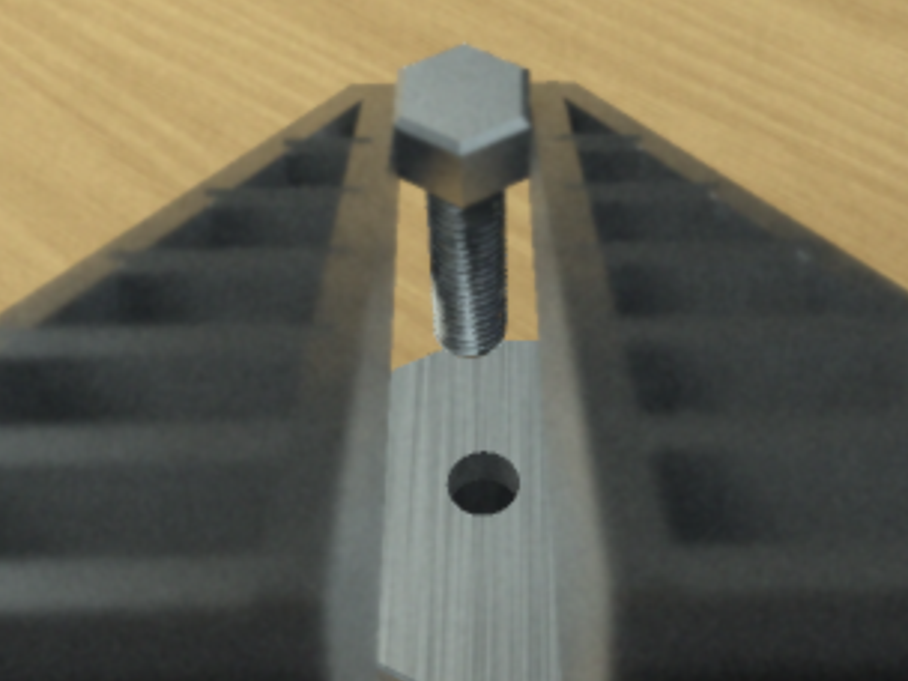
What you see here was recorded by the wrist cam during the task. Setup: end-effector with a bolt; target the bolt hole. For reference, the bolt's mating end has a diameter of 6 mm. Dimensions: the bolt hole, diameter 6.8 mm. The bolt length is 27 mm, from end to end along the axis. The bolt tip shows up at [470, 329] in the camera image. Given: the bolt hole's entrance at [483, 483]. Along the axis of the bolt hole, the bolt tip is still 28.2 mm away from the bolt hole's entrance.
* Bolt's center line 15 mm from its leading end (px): [466, 207]
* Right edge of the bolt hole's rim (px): [519, 482]
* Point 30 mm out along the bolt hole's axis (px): [480, 282]
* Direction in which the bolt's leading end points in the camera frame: [-0.01, 0.73, 0.68]
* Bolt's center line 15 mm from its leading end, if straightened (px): [468, 206]
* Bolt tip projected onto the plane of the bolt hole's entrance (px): [474, 515]
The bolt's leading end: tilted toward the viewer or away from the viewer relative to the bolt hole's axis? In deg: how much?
0.4 degrees away
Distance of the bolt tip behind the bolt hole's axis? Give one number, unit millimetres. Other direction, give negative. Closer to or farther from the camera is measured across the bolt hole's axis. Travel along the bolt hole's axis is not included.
-3.3
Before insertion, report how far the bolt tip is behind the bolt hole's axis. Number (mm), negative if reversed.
-3.3
